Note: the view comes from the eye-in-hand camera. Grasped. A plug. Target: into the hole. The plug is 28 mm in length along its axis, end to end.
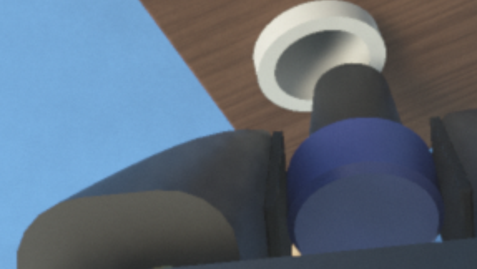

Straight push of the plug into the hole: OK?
No. Tilt the plug's rear end 8° right and 11° away from the camera, pivoting on its leading end. Move the plug 3 mm left and 5 mm towards the camera. Then push it straight in.
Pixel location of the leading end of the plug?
(351, 93)
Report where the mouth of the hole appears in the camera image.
(322, 66)
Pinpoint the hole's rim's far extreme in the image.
(333, 96)
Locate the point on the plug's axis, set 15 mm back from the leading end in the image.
(358, 158)
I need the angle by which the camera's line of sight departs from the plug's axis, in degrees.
38
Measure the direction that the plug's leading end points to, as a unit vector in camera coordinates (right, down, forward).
[-0.08, -0.50, 0.86]
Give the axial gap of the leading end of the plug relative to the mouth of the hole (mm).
3
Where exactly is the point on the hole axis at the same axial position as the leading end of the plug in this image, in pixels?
(326, 78)
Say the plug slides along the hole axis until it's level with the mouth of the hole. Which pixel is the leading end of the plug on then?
(347, 81)
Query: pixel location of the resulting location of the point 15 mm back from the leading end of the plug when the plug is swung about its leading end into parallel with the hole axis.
(376, 167)
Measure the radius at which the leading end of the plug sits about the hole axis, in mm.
6
